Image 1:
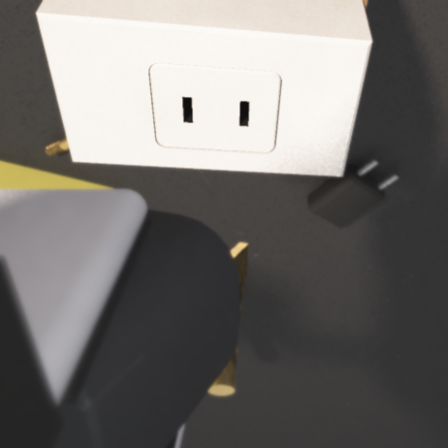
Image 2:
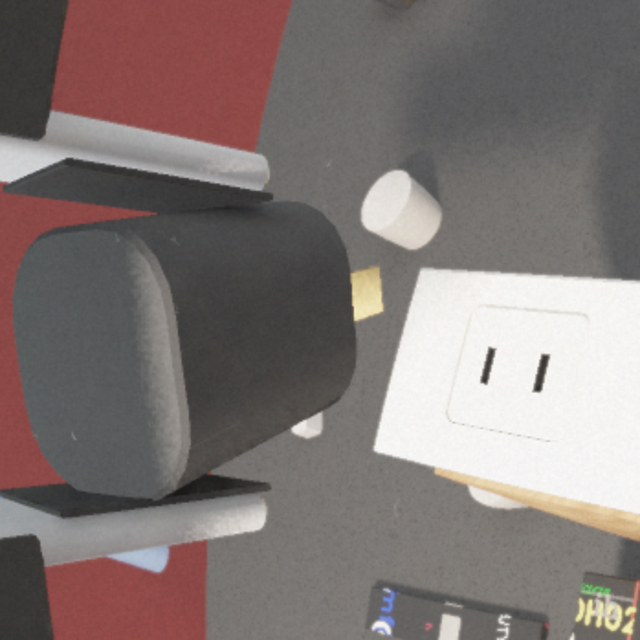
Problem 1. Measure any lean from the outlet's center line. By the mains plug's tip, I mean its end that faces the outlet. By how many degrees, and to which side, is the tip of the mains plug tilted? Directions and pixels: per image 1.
23° to the right

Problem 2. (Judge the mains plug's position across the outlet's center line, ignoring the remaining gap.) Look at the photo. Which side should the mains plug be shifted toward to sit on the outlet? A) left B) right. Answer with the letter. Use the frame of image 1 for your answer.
A

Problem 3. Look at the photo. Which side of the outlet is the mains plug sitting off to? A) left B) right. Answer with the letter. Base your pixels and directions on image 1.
B

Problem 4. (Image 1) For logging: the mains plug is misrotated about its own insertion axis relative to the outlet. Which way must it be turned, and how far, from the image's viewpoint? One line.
clockwise 6 degrees

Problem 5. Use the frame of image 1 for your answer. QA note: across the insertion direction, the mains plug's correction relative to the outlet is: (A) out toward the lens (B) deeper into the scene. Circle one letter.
A

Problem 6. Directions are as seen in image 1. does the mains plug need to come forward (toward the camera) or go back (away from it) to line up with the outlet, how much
forward, 1.0 mm

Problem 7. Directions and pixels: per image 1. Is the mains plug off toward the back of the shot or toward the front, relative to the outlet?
Toward the back

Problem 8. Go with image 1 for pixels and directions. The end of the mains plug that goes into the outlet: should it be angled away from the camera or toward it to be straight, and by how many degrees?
Toward the camera, 24°

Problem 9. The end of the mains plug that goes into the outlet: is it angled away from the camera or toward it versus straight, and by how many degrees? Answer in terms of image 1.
Away from the camera, 24°

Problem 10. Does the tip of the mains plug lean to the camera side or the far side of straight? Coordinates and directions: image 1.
It leans to the far side, by 24°.
